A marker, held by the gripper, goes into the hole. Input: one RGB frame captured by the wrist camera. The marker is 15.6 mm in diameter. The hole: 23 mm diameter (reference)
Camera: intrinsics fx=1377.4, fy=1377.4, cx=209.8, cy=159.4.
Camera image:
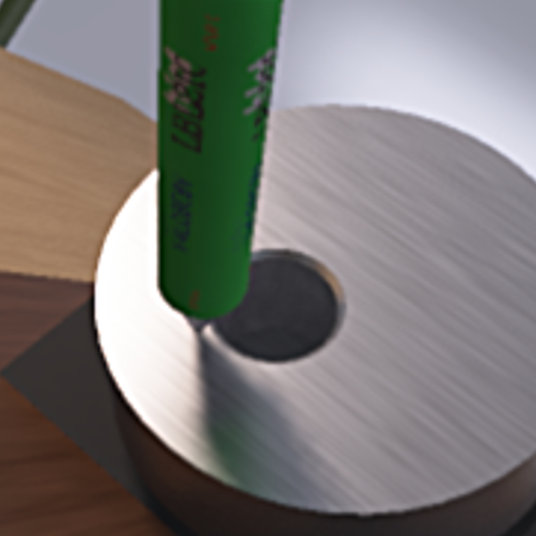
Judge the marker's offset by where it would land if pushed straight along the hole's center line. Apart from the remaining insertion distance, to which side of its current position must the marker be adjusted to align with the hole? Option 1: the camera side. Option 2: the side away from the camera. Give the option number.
2
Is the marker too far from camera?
No
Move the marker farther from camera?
Yes
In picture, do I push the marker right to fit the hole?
Yes
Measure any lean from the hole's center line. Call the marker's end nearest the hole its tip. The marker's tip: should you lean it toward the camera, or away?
toward
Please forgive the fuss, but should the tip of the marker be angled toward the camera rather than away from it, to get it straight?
Yes
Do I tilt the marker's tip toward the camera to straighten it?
Yes.
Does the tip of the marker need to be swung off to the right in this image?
Yes.
